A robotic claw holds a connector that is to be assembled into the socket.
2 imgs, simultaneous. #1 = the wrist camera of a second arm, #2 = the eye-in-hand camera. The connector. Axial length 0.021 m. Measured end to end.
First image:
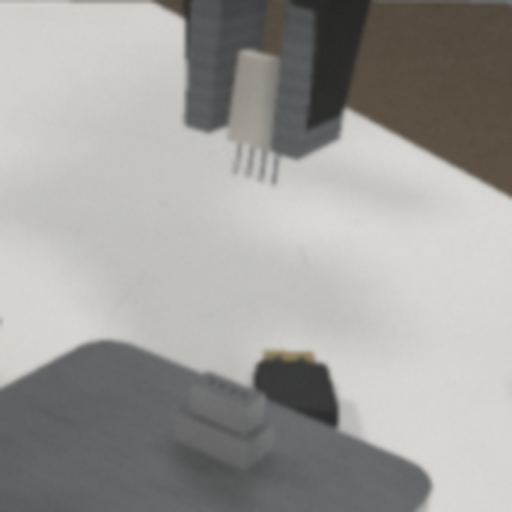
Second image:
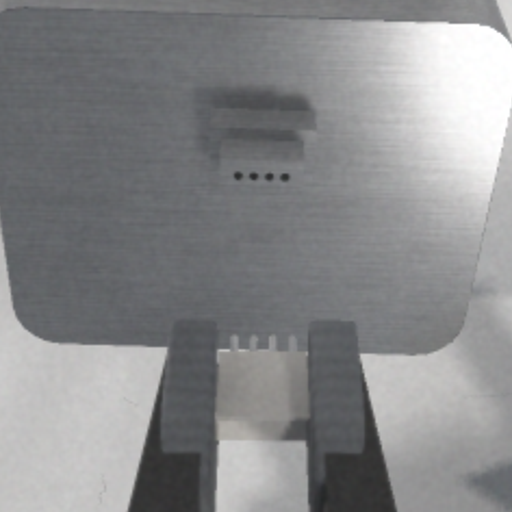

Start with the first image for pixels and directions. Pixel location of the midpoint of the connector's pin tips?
(253, 179)
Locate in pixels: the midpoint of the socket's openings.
(228, 388)
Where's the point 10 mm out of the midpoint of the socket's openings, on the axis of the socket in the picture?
(232, 343)
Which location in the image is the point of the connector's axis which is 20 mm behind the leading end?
(272, 61)
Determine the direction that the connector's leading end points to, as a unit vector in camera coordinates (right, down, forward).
[-0.19, 0.87, 0.45]
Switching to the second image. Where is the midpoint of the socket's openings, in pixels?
(261, 177)
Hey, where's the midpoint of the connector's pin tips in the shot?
(263, 338)
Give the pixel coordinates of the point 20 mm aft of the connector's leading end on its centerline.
(262, 428)
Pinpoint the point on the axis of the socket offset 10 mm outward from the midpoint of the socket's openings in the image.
(261, 210)
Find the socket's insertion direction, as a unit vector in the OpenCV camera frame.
[0.02, -0.68, 0.73]
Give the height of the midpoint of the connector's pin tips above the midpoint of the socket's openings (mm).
43 mm
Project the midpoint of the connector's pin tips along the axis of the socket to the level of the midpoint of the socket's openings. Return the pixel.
(264, 172)
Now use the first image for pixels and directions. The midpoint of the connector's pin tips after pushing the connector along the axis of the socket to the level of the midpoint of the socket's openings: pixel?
(232, 387)
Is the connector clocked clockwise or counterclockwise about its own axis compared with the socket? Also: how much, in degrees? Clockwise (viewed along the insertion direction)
Counterclockwise, 2°
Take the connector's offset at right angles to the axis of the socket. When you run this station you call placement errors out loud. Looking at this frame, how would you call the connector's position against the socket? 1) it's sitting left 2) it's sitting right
2
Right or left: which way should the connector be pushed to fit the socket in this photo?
It should be pushed to the left.
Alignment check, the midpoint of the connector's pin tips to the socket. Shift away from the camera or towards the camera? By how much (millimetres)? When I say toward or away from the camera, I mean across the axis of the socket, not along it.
Towards, 1 mm
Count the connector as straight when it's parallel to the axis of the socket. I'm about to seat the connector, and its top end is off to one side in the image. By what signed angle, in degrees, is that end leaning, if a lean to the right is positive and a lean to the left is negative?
3°
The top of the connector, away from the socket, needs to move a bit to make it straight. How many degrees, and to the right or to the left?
3° to the left
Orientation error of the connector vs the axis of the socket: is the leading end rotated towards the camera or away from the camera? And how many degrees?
Towards, 6°
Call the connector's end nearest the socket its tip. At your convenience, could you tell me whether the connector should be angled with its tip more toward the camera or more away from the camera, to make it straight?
Away
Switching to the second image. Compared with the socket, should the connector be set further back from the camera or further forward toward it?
Further back
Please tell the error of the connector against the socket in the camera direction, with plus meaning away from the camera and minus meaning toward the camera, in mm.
-1 mm
